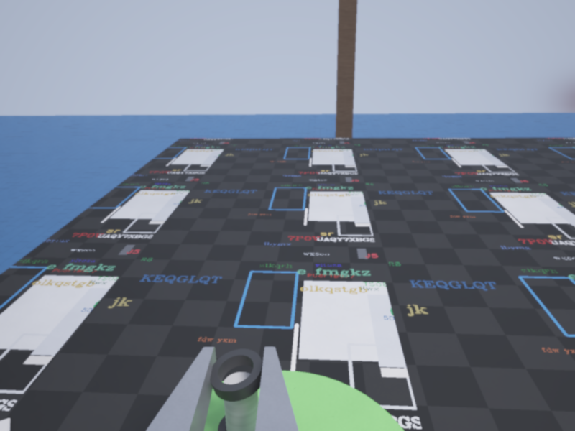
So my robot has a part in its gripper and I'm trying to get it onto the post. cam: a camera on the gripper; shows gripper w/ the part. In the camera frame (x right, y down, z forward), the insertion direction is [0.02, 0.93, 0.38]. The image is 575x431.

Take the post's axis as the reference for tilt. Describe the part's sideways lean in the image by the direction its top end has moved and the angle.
Left, 12°

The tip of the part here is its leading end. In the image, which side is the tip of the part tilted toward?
Right

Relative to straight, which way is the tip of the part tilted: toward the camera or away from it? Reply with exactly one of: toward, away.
away
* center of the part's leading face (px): (239, 379)
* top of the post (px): (240, 384)
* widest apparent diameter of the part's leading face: 55 px
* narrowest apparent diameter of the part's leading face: 39 px
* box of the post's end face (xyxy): [222, 372, 257, 397]
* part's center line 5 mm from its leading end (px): (235, 369)
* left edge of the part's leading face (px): (213, 386)
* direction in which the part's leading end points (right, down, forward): [0.21, 0.86, 0.47]
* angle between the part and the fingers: 84°
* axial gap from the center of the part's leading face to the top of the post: 2 mm
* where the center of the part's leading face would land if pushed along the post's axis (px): (239, 384)
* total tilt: 13°
